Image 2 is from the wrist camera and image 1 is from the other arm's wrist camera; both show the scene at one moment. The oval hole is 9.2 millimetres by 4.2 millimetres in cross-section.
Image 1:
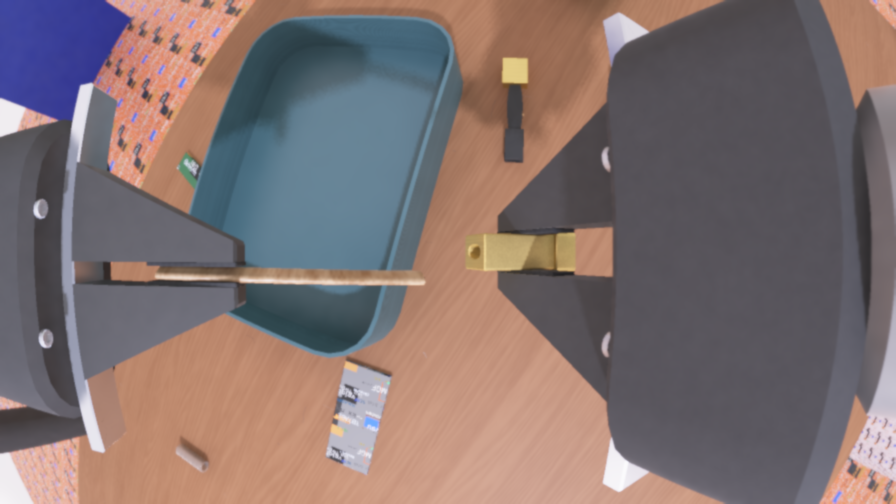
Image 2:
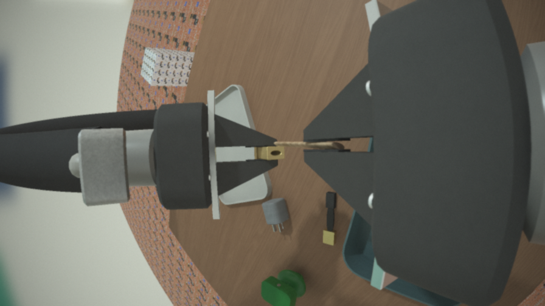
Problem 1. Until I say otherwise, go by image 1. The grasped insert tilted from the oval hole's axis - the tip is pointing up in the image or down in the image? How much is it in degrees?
Down, 1°
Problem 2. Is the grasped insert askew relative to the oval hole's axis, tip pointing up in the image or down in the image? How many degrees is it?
Down, 1°
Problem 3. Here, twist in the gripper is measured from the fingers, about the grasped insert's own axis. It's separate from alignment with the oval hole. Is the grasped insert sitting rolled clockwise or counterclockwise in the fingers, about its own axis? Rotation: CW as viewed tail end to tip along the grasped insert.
Clockwise
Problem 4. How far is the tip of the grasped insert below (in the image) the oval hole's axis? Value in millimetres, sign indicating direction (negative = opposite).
7.3
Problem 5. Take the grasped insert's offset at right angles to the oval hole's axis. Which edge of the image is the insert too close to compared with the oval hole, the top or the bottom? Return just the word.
bottom
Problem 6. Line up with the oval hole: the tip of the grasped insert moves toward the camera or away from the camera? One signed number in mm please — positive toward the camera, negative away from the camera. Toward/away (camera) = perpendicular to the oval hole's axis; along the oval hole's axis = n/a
-4.5
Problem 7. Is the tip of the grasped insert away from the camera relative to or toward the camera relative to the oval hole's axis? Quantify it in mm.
Toward, 4.5 mm
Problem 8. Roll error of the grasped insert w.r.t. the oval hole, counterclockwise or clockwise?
Clockwise
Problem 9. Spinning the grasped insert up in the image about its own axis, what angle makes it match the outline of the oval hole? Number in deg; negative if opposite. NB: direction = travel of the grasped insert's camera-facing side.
15
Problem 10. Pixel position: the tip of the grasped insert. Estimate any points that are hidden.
(421, 277)
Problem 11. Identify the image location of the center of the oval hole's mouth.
(474, 252)
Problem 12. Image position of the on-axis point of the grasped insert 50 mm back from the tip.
(237, 274)
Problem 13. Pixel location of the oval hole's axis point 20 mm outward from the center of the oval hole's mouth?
(408, 252)
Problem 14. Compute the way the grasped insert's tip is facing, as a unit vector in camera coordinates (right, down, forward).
[0.94, 0.03, 0.33]
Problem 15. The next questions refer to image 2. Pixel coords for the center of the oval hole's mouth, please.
(276, 153)
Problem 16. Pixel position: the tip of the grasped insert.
(278, 144)
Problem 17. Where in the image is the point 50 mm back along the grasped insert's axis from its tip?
(312, 145)
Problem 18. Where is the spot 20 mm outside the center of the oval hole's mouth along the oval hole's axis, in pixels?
(286, 153)
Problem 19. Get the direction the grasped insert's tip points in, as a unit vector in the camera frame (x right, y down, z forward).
[-0.35, -0.05, 0.94]
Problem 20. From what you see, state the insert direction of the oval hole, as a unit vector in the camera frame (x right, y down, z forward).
[-0.37, -0.02, 0.93]
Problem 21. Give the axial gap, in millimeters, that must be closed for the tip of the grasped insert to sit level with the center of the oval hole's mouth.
17.3 mm
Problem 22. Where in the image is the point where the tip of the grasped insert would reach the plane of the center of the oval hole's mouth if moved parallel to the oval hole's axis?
(270, 144)
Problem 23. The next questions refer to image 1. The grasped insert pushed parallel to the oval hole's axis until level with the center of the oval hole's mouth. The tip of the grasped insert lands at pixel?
(480, 276)
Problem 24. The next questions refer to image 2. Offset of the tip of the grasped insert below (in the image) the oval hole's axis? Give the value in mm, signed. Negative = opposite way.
-6.9
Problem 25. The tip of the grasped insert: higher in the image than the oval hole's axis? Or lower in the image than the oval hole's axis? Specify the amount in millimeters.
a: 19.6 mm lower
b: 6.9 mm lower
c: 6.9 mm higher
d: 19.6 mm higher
c
